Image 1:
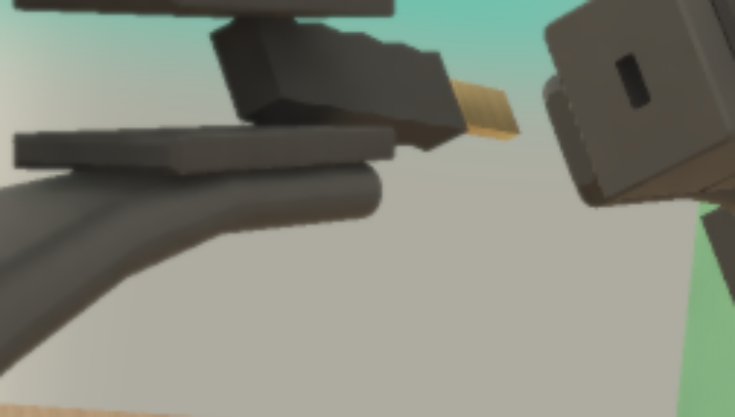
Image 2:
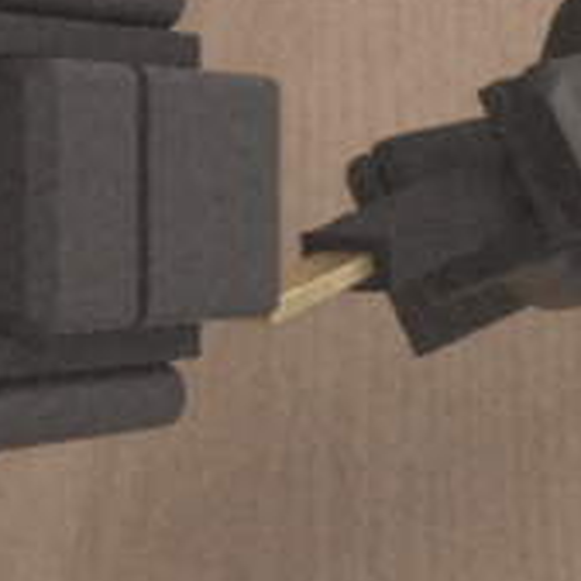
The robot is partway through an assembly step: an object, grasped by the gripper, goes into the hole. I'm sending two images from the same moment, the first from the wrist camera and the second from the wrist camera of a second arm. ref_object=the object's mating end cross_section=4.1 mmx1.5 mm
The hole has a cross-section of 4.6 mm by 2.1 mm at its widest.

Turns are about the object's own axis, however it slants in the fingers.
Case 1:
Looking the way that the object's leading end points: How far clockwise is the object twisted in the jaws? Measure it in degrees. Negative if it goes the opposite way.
-25

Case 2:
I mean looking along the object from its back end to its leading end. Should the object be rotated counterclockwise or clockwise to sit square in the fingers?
Clockwise
